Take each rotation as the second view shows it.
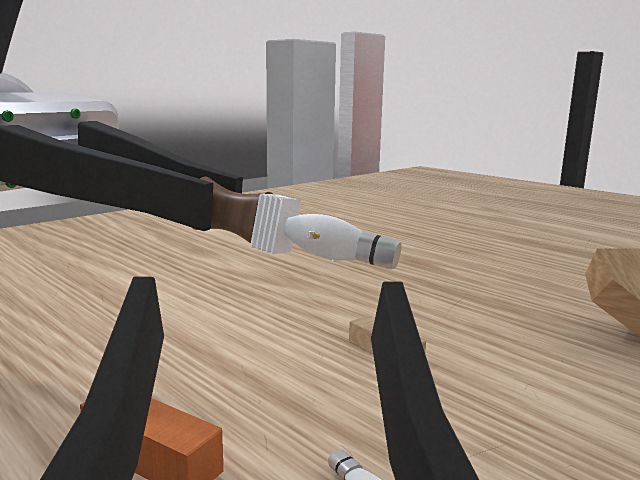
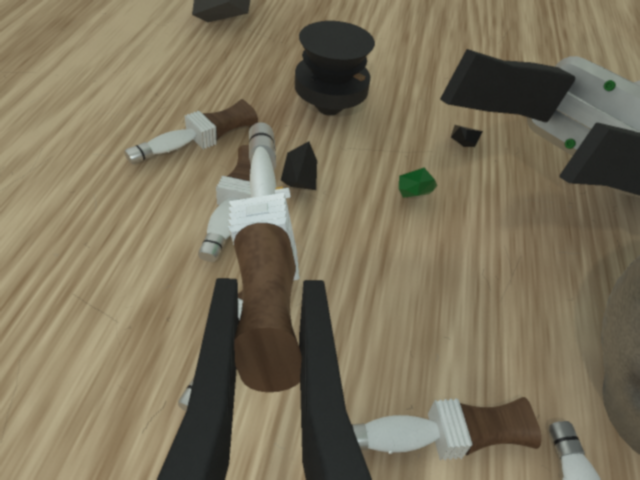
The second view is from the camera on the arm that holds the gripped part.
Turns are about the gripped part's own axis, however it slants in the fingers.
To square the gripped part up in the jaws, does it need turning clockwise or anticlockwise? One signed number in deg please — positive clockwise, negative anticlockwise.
11
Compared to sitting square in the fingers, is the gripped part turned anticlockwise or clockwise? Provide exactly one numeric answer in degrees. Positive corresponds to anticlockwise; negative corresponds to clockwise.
11
